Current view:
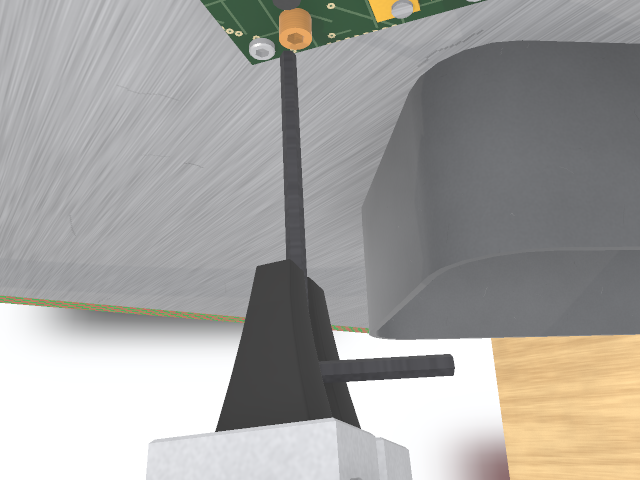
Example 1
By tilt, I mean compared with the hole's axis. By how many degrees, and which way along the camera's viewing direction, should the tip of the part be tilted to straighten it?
9° toward the camera
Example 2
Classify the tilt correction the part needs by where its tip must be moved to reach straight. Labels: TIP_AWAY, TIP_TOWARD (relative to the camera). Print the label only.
TIP_TOWARD
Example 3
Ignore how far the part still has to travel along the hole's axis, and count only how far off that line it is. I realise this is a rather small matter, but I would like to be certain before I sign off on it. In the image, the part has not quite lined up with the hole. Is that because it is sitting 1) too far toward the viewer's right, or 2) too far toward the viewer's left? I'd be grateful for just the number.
2
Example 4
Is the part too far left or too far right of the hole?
left
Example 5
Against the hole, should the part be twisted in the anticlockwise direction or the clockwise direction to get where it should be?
anticlockwise
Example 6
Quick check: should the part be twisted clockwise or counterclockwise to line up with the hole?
counterclockwise
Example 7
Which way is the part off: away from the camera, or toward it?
away
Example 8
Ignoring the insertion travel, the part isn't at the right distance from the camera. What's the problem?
It's too far from the camera.
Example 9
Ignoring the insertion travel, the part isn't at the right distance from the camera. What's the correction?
Bring it closer to the camera.
